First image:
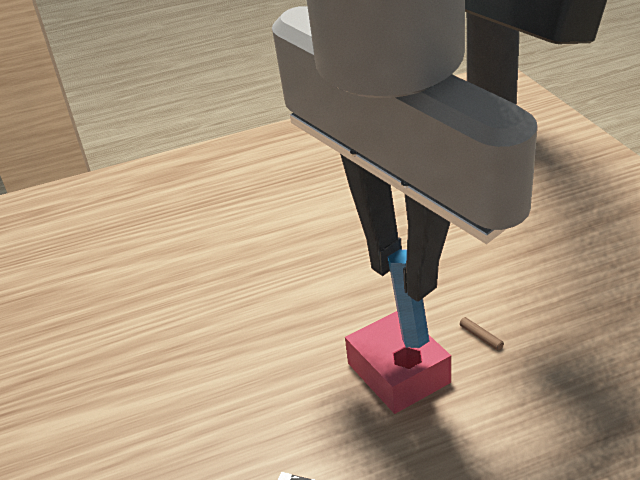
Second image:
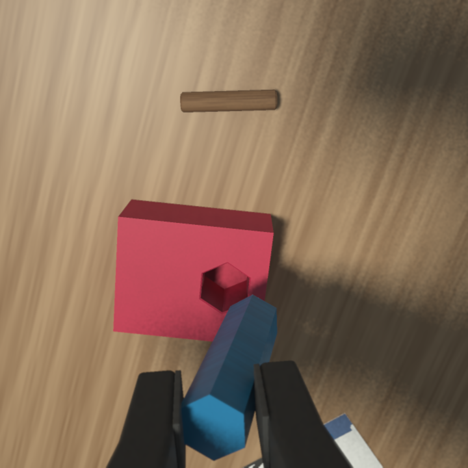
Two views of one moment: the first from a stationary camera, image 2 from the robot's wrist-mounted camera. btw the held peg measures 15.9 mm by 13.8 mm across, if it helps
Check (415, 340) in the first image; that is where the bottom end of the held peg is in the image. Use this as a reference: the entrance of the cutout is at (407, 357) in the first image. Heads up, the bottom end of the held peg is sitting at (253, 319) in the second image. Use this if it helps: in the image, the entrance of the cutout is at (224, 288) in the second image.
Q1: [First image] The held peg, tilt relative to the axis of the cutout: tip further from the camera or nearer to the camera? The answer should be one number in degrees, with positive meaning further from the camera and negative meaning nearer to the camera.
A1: -9

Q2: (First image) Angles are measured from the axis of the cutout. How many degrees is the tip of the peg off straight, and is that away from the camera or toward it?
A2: 9°, toward the camera

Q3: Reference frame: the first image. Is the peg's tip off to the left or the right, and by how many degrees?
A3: The right, 5°

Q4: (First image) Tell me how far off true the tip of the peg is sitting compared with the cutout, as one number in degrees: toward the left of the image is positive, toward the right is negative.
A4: -5°

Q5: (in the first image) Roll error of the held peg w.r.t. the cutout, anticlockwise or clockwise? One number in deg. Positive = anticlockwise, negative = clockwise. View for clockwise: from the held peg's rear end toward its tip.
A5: 9

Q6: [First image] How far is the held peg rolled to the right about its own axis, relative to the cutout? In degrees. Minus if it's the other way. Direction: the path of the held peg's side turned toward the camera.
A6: 9

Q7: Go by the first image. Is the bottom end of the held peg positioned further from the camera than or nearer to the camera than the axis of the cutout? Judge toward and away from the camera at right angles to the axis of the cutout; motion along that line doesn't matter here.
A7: Nearer

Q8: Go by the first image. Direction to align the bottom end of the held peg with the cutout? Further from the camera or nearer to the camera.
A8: Further
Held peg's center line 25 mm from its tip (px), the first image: (409, 302)
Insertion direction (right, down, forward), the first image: [0.10, 0.80, 0.60]
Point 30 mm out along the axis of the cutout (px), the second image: (221, 331)
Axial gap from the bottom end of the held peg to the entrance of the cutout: 20.6 mm
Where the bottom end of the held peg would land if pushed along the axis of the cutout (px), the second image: (252, 291)
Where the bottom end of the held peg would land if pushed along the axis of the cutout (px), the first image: (417, 366)

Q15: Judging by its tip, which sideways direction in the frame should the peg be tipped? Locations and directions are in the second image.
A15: Left
